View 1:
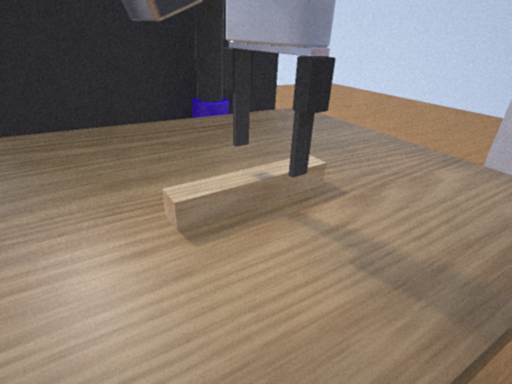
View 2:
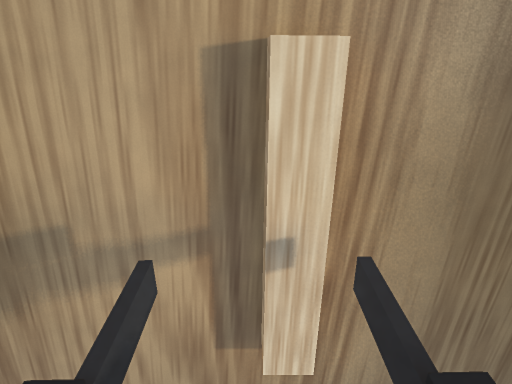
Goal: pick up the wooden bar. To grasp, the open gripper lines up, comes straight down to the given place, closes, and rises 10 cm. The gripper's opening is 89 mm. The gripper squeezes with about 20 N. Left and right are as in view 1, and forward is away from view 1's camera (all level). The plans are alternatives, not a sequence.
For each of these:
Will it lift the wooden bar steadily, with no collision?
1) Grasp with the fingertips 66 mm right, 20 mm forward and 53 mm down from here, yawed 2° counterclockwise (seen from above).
No.
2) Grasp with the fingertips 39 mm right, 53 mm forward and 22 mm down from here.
No.
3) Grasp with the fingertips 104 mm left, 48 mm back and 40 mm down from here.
No.
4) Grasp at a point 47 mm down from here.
Yes.
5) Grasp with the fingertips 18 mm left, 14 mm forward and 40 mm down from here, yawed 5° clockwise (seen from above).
Yes.
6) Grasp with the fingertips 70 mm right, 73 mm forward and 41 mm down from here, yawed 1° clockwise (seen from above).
Yes.
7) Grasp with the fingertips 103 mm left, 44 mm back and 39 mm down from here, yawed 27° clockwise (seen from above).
No.
